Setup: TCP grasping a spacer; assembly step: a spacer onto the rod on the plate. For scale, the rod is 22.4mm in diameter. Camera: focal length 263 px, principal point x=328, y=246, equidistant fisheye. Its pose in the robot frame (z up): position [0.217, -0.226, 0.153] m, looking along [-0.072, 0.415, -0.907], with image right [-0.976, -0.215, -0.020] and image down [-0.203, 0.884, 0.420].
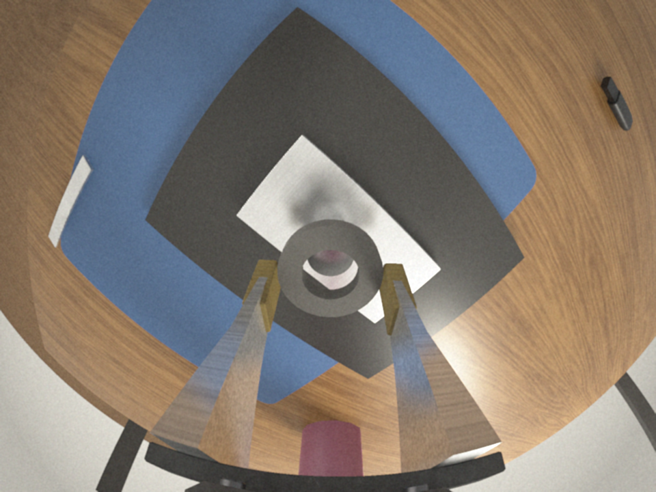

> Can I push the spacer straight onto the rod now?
Yes. It's lined up and straight, so slide it straight on.
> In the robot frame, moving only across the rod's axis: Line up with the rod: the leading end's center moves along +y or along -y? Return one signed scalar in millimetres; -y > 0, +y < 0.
0.5
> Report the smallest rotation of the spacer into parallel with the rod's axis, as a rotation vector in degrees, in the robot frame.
[0, 0, 0]
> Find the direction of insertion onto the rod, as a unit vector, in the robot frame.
[0.00, 0.00, -1.00]
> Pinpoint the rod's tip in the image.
x=330, y=256
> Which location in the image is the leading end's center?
x=330, y=266
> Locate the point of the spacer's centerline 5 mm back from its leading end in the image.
x=330, y=272
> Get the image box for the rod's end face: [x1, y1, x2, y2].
[306, 234, 353, 276]
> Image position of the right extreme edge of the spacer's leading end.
x=380, y=267
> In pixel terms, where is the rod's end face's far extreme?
x=329, y=276
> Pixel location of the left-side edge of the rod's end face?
x=306, y=255
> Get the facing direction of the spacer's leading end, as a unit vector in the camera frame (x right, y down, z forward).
[0.01, -0.42, 0.91]
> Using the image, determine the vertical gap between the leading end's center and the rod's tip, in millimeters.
9.4 mm
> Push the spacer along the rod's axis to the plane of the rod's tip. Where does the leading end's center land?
x=330, y=257
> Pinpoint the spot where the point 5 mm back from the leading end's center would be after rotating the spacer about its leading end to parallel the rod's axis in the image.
x=330, y=272
